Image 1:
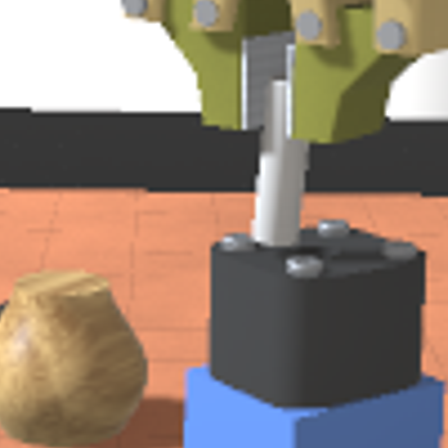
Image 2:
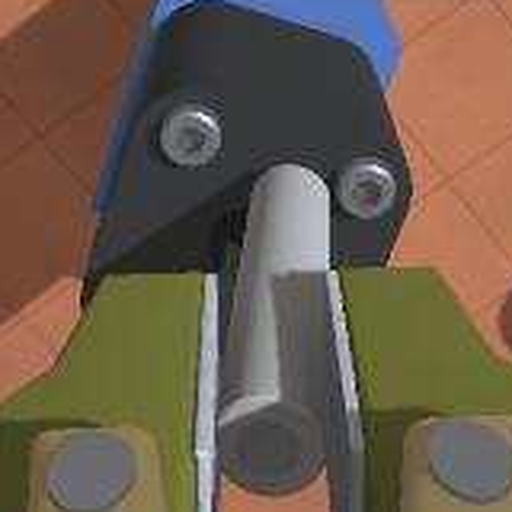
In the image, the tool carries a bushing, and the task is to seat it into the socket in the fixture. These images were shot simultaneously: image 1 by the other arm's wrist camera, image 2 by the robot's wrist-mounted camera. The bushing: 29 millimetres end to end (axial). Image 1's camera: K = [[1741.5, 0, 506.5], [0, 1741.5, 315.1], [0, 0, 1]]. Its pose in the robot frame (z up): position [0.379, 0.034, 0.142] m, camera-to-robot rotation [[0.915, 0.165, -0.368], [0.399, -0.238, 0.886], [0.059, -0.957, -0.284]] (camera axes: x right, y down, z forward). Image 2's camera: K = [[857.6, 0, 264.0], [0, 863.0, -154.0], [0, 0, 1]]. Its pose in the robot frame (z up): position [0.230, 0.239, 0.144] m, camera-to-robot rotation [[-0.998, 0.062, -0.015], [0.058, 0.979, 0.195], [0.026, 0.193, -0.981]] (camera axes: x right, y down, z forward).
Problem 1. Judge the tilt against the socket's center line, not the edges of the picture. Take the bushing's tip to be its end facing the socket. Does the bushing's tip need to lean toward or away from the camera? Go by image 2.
It needs to lean toward the camera.
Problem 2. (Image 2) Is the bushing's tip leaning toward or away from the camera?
It's leaning away from the camera.
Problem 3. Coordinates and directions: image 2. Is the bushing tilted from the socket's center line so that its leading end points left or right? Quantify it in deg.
6° right
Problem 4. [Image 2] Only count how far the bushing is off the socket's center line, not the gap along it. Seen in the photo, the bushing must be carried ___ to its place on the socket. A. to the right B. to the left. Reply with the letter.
B
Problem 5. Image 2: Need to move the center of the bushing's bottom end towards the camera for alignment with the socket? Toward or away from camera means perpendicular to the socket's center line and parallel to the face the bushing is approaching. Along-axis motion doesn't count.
no
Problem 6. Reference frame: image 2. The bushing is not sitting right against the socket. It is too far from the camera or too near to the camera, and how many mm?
Too near to the camera, by 6.5 mm.
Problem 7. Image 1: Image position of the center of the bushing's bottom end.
x=275, y=238
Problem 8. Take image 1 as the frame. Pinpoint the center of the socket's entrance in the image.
x=318, y=251
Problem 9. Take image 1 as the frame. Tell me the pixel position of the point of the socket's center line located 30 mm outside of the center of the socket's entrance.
x=323, y=82
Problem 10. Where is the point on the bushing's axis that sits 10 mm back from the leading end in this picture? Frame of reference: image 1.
x=281, y=184
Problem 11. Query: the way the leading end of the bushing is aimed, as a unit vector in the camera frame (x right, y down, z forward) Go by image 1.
[-0.15, 0.93, 0.35]
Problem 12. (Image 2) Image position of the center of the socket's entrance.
x=244, y=243
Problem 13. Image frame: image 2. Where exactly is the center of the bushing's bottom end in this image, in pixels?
x=290, y=201
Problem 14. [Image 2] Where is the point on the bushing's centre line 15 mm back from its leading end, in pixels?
x=281, y=306
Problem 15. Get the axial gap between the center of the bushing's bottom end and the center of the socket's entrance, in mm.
2.8
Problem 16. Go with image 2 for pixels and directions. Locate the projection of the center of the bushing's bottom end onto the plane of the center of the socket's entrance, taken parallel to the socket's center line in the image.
x=289, y=184
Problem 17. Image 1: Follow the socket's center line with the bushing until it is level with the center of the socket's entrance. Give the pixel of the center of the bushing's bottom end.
x=275, y=254
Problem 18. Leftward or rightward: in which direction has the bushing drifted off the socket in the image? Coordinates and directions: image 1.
Leftward
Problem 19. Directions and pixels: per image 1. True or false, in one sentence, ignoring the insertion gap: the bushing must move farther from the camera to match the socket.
True, it must move farther from the camera.
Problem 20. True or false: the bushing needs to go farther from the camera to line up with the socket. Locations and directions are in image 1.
True
